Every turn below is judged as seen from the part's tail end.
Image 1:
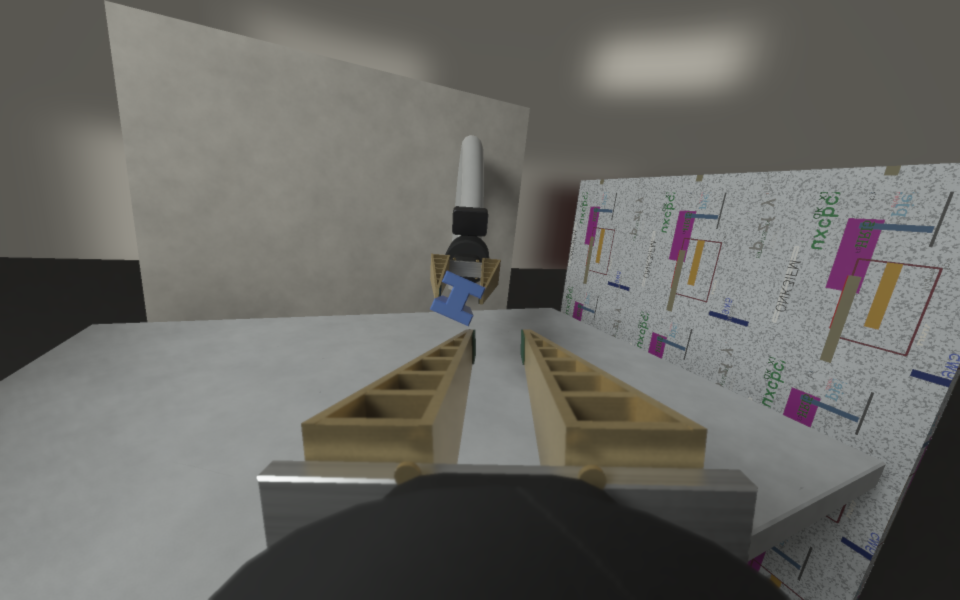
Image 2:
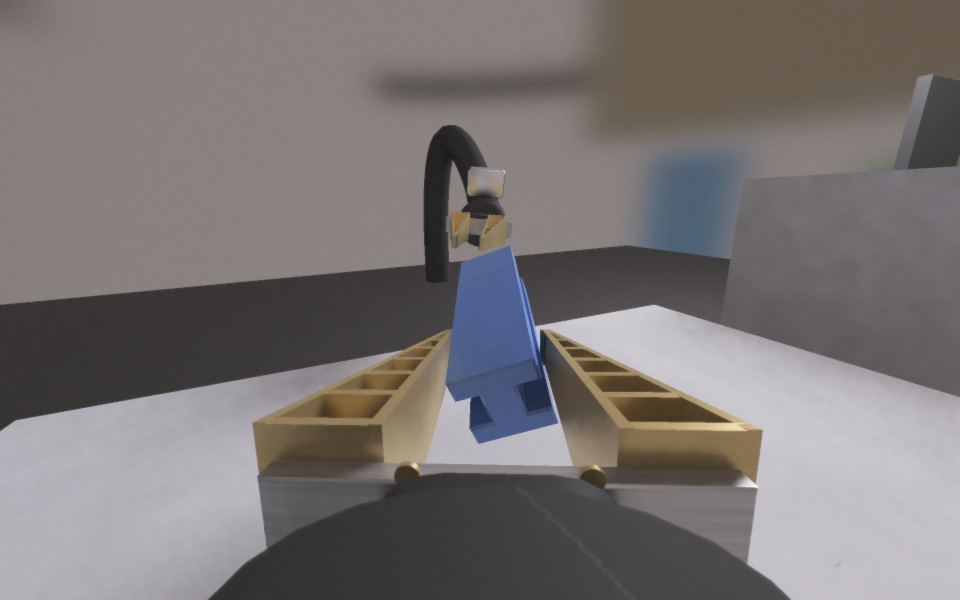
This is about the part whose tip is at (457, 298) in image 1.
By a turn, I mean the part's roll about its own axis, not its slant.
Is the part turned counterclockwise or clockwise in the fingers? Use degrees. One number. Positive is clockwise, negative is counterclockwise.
-19
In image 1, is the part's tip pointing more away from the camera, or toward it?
toward
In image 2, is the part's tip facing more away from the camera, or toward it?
away
